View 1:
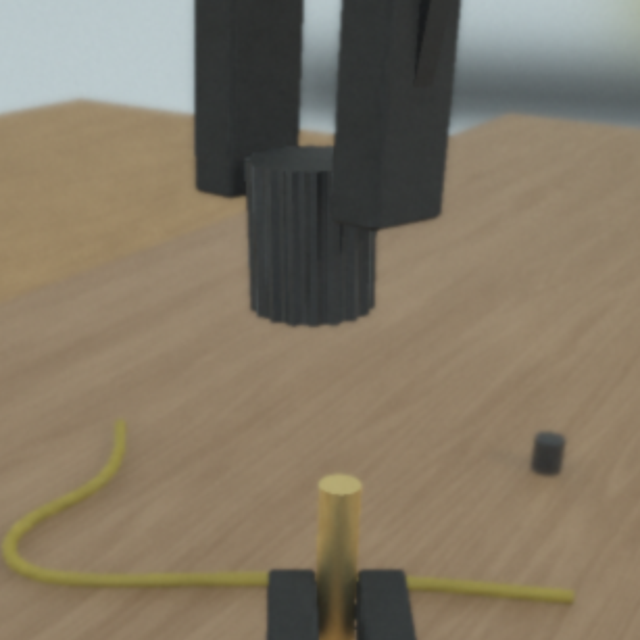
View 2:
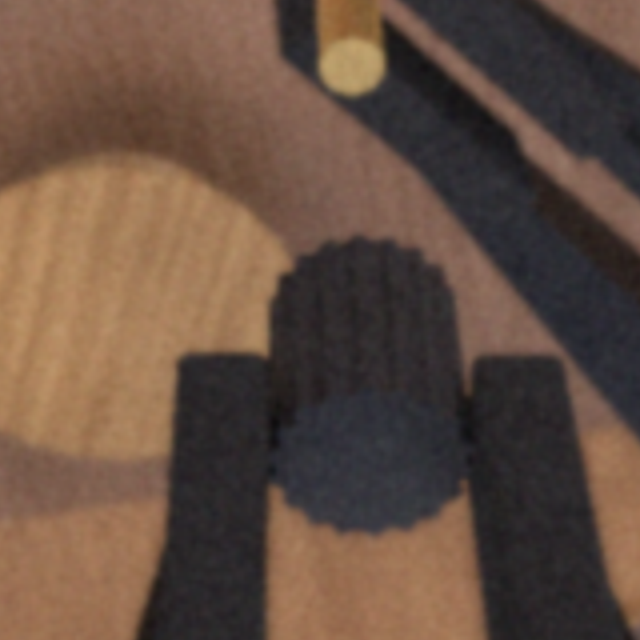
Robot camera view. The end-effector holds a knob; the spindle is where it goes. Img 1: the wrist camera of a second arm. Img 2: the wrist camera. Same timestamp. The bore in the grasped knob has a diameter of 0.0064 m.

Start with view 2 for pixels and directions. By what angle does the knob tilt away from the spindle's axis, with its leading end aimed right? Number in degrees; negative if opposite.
0.2

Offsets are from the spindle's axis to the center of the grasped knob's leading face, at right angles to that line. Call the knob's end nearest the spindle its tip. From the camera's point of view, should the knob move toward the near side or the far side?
Toward the near side.

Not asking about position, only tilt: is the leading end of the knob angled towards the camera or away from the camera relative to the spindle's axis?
towards

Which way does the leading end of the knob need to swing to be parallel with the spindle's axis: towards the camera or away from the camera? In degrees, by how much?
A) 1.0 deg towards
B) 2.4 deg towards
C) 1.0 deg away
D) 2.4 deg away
D

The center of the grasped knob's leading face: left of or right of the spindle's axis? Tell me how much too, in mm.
left, 0.5 mm

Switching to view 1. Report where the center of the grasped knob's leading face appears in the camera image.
(312, 305)

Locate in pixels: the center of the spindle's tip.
(340, 484)

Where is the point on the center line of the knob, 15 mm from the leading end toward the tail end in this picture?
(311, 186)

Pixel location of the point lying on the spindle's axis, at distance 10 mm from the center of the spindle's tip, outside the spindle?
(342, 421)

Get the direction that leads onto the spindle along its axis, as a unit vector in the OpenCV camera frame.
[-0.01, 0.91, 0.42]

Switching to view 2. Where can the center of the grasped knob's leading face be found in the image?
(362, 307)

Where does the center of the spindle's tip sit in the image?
(352, 66)

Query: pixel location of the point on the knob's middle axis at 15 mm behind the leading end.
(369, 433)

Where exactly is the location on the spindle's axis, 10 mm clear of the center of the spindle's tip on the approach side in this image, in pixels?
(355, 122)

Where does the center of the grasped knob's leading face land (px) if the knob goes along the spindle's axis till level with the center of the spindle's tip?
(351, 127)

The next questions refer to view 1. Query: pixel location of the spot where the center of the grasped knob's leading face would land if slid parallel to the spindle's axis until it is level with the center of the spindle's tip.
(307, 501)
